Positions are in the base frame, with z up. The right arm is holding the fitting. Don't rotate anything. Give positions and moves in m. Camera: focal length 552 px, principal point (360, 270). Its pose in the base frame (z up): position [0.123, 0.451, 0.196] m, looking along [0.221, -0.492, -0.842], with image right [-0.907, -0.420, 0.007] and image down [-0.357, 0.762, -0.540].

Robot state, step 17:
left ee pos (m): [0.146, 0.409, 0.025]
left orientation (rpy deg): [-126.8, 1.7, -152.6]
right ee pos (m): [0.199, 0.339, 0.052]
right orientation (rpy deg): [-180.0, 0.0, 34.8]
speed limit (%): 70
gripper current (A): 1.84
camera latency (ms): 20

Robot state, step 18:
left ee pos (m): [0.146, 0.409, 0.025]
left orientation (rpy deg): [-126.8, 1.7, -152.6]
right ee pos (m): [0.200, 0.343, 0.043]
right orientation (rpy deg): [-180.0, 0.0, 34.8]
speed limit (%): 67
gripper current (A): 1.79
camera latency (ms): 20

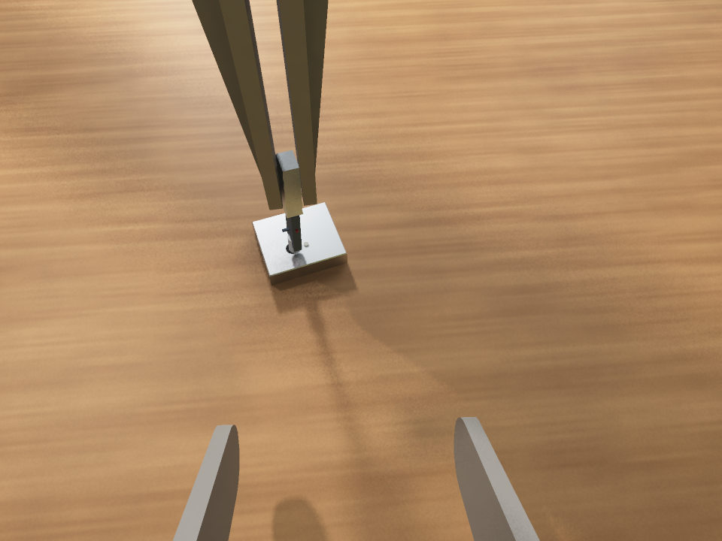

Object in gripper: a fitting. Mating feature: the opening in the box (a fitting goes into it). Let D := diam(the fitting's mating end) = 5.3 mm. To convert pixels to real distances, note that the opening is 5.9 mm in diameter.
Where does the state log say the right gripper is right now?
[0.200, 0.343, 0.043]
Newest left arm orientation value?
[-126.8, 1.7, -152.6]
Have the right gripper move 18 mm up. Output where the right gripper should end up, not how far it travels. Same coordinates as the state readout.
[0.200, 0.343, 0.061]
